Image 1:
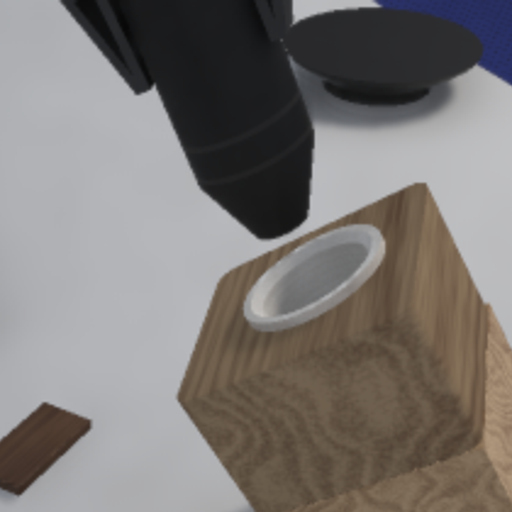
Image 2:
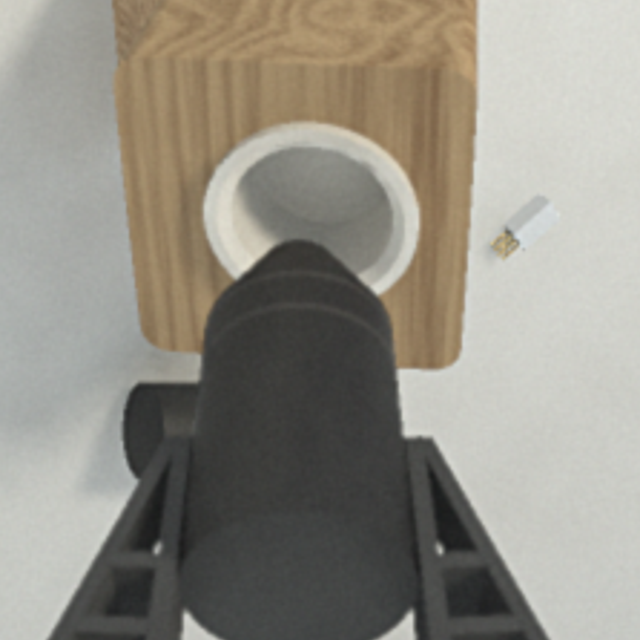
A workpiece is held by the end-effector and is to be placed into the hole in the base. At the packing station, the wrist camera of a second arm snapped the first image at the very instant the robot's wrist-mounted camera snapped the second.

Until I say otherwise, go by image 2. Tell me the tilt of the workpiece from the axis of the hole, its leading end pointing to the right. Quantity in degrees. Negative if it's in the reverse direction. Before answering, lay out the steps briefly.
Leading end at (298, 273)
50 mm back along its center line: (298, 515)
If it were straight, that would be at (241, 513)
The difference has a component of 55.8 px to the right
At about 8.38 px/mm, that's 55.8 / 8.38 = 6.7 mm
Its rear end leans asin(6.7 / 50) = 8° that way, so its leading end points to the left
So: -8

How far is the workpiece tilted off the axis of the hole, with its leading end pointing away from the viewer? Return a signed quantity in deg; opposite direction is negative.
2

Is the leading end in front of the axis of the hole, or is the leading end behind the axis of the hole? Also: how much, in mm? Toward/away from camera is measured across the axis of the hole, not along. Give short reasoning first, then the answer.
Image 2: leading end at (298, 273), hole at (310, 224)
Image 1: leading end at (281, 224), hole at (310, 273)
Let g be the gap along the axis, d the offset away from image 2's camera, and s the offset to the right in image 2
s ≈ 0.0 mm
In image 2 it looks 7.7 mm out along the axis: 0.57 g + 0.82 d = 7.7
In image 1 it looks 12.4 mm out along the axis: 0.92 g - 0.32 d - 0.21 s = 12.4
Solving: g = 13.5 mm, d = 0.0 mm
So: 0.0 mm

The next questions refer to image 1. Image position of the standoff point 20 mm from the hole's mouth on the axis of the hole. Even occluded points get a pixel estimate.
(268, 199)

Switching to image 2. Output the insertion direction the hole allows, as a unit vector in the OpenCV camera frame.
[0.14, -0.42, 0.90]

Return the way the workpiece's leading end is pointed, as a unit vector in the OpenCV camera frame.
[0.00, -0.42, 0.91]

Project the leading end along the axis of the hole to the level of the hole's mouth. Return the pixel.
(309, 225)

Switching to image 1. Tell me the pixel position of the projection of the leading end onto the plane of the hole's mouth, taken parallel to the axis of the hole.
(309, 273)

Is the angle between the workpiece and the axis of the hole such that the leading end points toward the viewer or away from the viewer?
Away
